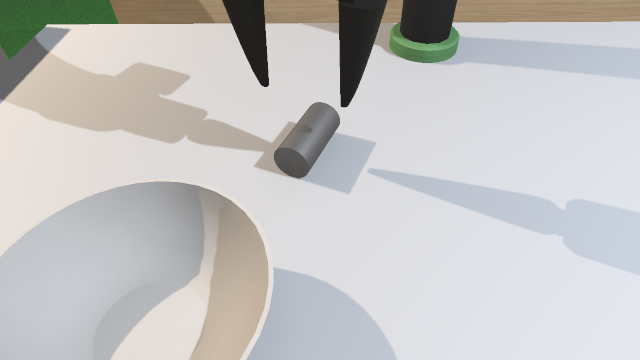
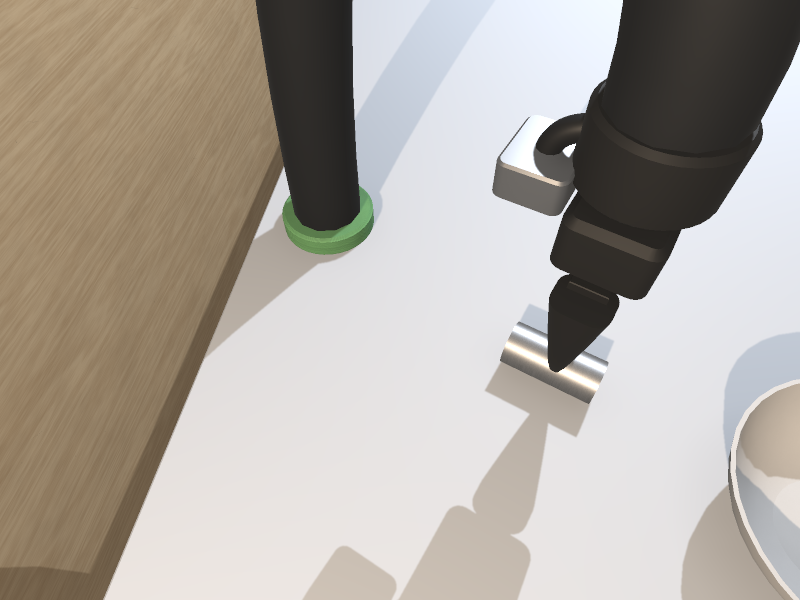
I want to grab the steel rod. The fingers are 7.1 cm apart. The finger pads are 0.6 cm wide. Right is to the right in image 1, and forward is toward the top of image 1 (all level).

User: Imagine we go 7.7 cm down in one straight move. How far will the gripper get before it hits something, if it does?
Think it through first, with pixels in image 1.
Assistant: Path of the gripper's tip: (303, 95) to (307, 159)
Height above the table: 7.1 cm to -0.5 cm
After 7.2 cm, a finger hits the table at (342, 168).
Answer: About 7.2 cm
